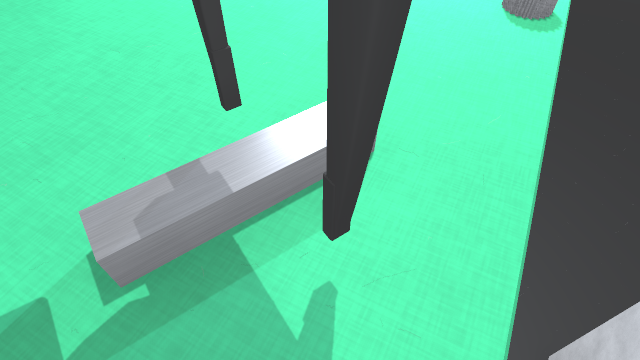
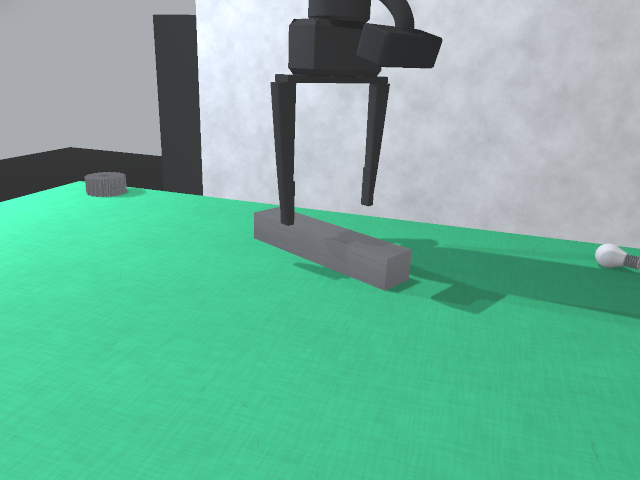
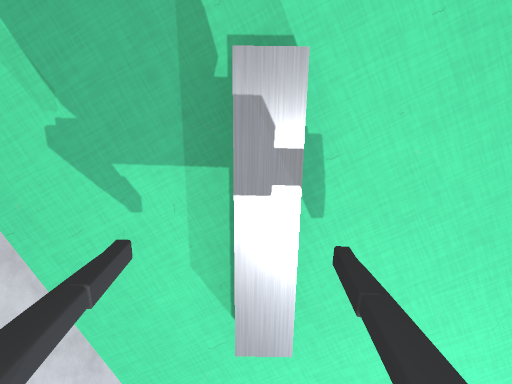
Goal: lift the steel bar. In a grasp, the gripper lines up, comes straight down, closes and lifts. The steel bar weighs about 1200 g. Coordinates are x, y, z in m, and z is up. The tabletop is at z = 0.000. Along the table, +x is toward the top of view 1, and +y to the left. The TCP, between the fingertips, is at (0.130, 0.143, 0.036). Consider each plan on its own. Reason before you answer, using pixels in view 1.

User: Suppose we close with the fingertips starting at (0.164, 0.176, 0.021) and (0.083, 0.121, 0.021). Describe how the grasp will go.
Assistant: Open fingertips: (227, 136) and (317, 255)
Their height above the table: 0.021 m
Way in: clear.
The fingers overlap it by 0.007 m from their tips.
Width at the pads: 0.033 m
Once gripped, the pads press on it head-on.
Weight: about 1200 g
Center of mass: (248, 176), 0.002 m horizontally from the middle of where it's gripped
The pads can hold that.
Answer: It's held firmly, and lifts cleanly.

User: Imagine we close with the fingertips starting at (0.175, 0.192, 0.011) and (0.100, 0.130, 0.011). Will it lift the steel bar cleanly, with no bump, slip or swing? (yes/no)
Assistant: Open fingertips: (209, 135) and (300, 235)
Their height above the table: 0.011 m
Way in: clear.
The fingers overlap it by 0.016 m from their tips.
Width at the pads: 0.033 m
Once gripped, the pads press on it head-on.
Weight: about 1200 g
Center of mass: (248, 176), 0.000 m horizontally from the middle of where it's gripped
The pads can hold that.
Answer: yes
